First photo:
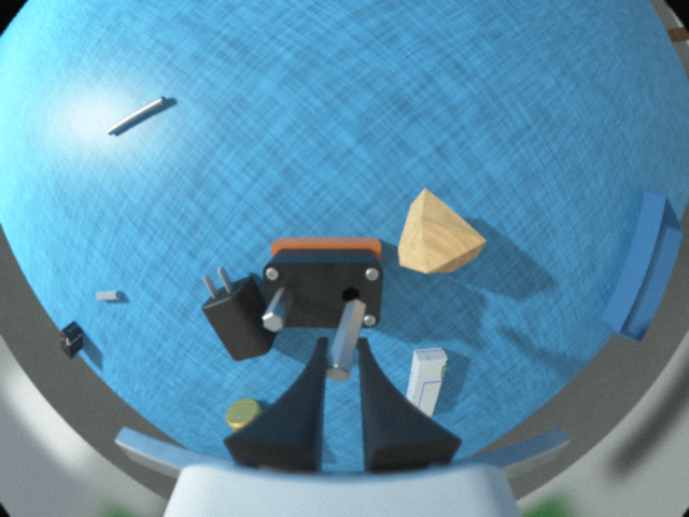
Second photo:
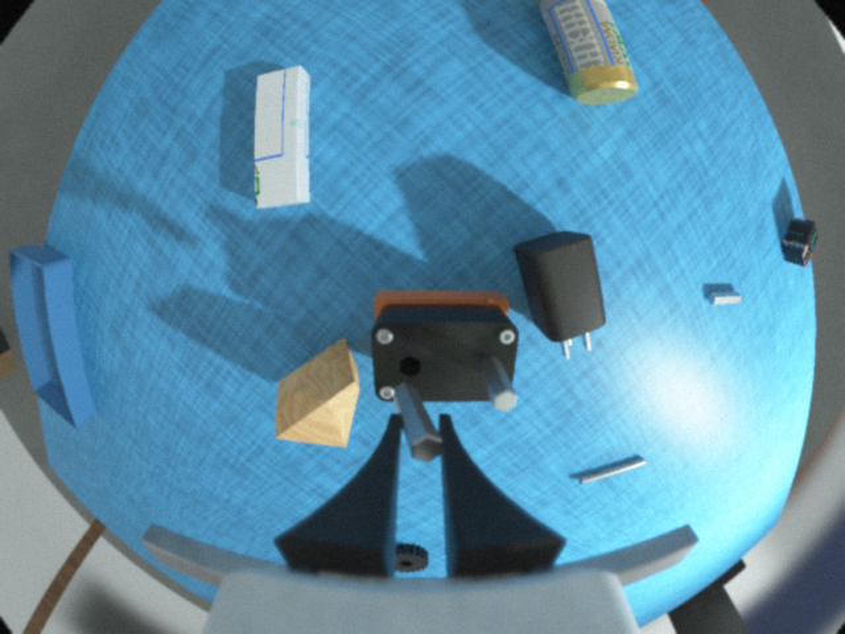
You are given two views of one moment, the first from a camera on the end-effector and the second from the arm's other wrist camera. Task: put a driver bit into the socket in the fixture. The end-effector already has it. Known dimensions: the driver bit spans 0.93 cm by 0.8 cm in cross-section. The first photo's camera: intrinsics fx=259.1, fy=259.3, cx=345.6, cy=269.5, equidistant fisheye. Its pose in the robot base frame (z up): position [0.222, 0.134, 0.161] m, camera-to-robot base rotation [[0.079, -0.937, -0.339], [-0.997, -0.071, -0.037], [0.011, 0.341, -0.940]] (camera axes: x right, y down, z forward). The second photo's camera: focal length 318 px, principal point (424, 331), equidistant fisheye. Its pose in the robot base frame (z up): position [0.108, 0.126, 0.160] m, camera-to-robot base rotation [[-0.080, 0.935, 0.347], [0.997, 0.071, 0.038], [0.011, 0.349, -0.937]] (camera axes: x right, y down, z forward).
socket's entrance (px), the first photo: (351, 295)
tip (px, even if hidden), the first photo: (356, 307)
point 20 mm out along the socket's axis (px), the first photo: (352, 316)
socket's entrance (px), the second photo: (410, 366)
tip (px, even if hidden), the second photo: (403, 393)
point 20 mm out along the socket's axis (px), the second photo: (408, 392)
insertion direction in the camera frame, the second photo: [-0.01, -0.35, 0.94]
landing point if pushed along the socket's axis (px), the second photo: (405, 372)
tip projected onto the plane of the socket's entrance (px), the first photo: (354, 291)
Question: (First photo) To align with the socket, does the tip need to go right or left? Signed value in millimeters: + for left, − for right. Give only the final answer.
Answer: 2
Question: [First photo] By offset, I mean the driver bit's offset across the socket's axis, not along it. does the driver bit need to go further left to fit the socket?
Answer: yes
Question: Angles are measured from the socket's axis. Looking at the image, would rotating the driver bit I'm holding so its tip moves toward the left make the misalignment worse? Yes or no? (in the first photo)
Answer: No
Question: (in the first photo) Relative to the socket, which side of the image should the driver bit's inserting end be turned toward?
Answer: Left
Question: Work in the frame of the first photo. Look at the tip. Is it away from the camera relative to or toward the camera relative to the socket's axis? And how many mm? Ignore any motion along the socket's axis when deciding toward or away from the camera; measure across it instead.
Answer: toward, 2 mm
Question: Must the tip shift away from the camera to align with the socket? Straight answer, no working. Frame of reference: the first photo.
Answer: yes
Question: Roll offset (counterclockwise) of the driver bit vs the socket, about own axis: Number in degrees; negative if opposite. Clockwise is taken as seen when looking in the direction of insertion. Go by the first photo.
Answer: 0.0
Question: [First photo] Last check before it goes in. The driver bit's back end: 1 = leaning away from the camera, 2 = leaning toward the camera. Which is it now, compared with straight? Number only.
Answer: 1
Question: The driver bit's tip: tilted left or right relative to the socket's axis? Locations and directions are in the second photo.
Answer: left
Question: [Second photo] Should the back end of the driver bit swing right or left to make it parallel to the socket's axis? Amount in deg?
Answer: left, 11.1°
